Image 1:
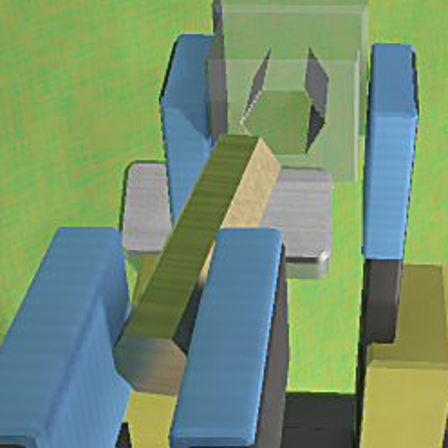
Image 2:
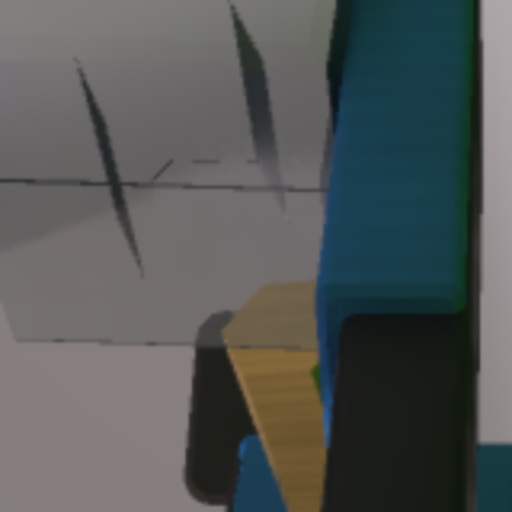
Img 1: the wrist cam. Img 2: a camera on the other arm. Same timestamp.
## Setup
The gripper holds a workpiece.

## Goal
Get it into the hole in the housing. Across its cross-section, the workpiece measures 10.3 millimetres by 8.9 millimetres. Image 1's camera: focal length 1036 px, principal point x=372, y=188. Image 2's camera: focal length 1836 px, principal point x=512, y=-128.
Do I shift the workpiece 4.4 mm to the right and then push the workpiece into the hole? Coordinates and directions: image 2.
Not yet. That move goes the wrong way. Tilt the workpiece's rear end 6 degrees to the left and 11 degrees further from the camera, pivoting on its leading end. Shift the workpiece 4.4 mm to the left. Then push it straight in.
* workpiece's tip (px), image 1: x=243, y=162
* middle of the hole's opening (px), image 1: x=283, y=124
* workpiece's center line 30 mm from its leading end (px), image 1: x=173, y=320
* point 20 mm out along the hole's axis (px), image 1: x=272, y=190
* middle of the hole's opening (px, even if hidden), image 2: x=203, y=224
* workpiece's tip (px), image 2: x=286, y=326
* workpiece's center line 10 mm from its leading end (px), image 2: x=316, y=413
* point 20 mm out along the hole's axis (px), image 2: x=236, y=379
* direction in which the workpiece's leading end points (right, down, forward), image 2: [-0.17, -0.82, -0.55]
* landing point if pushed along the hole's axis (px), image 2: x=266, y=211
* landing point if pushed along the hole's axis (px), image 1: x=254, y=116
